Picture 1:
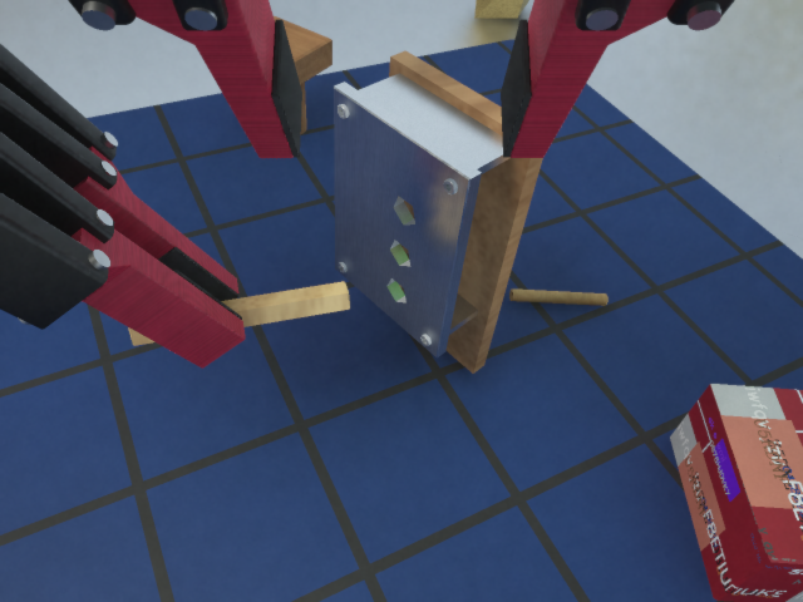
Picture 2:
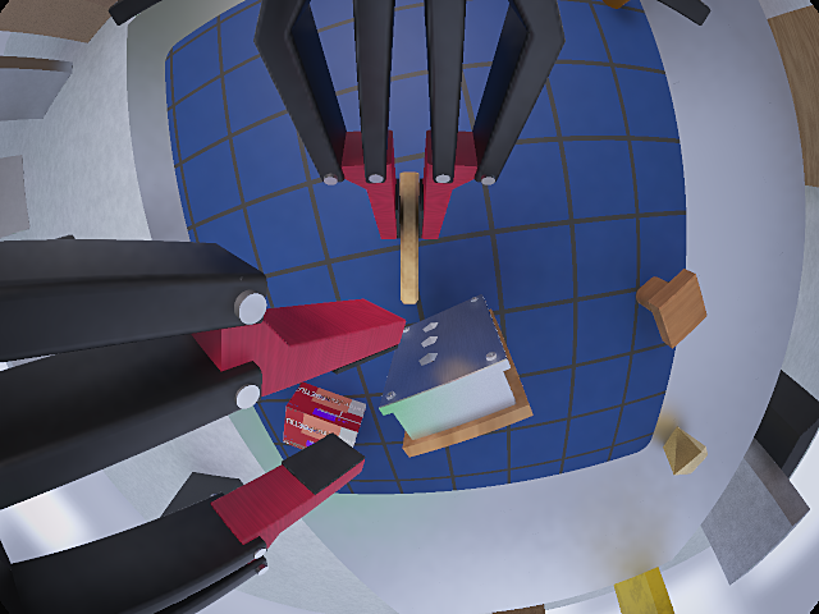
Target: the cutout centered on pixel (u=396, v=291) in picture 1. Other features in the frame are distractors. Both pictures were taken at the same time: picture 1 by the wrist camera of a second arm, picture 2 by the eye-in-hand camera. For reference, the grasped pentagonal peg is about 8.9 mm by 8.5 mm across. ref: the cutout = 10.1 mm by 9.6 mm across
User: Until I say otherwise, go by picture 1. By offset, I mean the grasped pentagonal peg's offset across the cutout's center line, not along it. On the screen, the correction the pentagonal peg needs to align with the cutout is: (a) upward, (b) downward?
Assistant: (b) downward
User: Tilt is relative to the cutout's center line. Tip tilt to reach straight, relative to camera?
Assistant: 17° away from the camera.
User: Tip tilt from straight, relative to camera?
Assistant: 17° toward the camera.
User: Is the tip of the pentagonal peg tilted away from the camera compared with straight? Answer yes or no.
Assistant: no
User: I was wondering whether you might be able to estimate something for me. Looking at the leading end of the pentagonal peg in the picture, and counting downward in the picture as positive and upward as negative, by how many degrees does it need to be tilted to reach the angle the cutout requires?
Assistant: -22°
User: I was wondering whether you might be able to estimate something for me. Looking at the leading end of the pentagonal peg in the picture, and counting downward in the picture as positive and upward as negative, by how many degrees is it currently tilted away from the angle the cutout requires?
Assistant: +22°
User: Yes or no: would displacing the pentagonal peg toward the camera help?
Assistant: No
